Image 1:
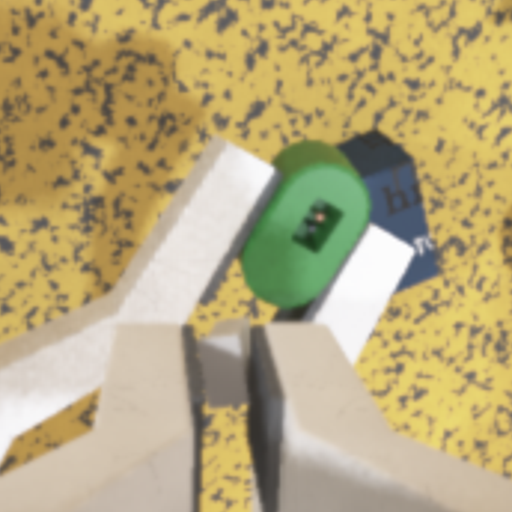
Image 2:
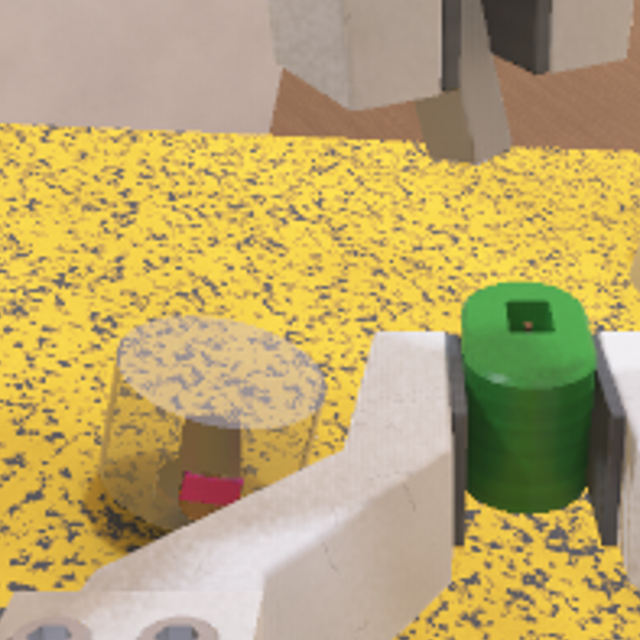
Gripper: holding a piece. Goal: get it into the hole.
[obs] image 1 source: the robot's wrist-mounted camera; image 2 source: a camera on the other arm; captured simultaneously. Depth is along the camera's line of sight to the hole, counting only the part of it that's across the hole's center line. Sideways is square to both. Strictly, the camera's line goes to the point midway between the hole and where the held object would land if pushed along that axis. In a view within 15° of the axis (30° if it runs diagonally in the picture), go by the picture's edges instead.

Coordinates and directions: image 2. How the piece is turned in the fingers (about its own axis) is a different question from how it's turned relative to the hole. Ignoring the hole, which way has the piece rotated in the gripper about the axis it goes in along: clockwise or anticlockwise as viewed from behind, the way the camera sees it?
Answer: anticlockwise
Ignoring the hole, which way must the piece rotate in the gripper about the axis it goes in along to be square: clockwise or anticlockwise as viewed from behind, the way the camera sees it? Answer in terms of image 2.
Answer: clockwise
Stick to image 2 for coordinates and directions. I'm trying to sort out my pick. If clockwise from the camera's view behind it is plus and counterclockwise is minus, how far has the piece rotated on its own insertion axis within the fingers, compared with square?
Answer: -11°
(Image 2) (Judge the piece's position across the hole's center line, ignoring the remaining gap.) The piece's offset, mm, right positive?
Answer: -6 mm
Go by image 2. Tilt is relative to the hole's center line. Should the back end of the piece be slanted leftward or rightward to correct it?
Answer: It should be slanted rightward.
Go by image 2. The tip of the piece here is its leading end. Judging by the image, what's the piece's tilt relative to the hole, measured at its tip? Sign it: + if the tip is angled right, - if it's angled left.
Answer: 14°
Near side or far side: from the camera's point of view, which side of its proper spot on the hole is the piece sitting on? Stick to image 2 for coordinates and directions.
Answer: Near side
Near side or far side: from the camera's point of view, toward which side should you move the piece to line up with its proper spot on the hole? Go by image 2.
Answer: Far side
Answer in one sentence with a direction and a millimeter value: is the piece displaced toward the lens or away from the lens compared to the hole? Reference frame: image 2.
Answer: It is displaced 15 mm toward the lens.
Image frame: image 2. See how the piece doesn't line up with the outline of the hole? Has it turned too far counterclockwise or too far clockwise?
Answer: counterclockwise
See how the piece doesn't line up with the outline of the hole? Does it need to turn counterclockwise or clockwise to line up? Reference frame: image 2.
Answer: clockwise
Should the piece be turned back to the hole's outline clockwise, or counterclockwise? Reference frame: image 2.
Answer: clockwise
